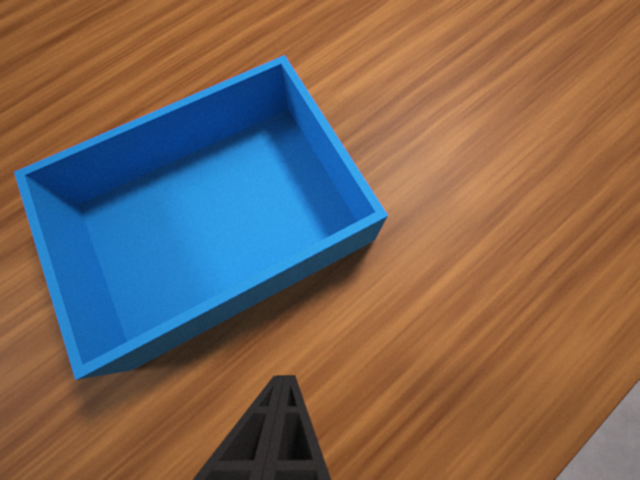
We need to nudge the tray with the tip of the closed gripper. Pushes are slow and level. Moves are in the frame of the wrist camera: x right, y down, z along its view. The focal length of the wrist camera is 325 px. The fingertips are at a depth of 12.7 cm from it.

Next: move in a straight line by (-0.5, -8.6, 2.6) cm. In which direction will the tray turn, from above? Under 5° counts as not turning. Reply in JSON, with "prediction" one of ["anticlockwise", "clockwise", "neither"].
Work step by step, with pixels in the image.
The push goes from (285, 393) to (279, 185).
In the image, it goes mostly up.
The center of mass is at (213, 213). Projected to the push's height, it's at (199, 197).
The push's line passes right of the center of mass.
Pushing up, right of the center of mass, turns it counterclockwise.
Answer: {"prediction": "anticlockwise"}

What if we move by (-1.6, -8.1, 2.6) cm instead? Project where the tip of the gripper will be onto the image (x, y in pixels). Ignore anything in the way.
(257, 194)

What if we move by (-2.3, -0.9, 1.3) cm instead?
(233, 359)

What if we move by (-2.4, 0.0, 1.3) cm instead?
(233, 378)

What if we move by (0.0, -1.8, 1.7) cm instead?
(289, 334)
